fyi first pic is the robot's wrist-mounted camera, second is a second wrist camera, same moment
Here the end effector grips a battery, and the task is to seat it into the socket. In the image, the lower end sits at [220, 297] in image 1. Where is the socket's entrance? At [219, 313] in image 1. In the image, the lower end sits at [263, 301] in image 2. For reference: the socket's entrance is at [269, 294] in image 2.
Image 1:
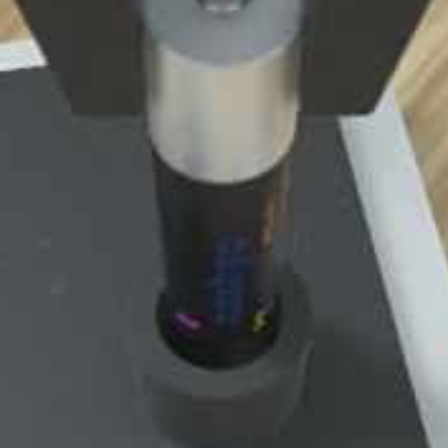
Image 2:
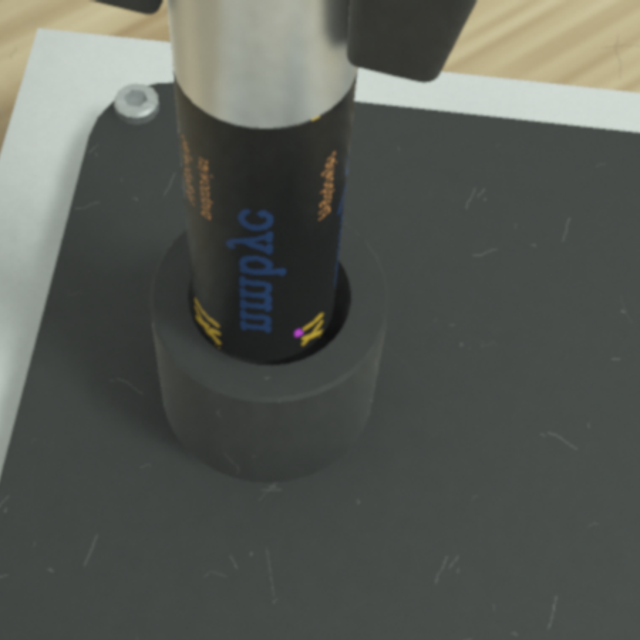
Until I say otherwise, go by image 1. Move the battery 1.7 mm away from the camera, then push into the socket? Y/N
No. That move goes the wrong way. Shift the battery 1.7 mm towards the camera. Then guide it straight in.
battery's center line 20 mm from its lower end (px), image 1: [221, 208]
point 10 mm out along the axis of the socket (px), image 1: [219, 273]
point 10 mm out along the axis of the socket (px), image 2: [270, 237]
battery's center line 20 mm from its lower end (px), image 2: [264, 176]
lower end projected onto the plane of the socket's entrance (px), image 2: [263, 307]
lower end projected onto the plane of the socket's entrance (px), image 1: [220, 301]
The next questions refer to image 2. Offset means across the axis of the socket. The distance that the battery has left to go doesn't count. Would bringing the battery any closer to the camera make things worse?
Yes
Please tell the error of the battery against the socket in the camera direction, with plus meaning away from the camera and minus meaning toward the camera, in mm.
-1.6 mm
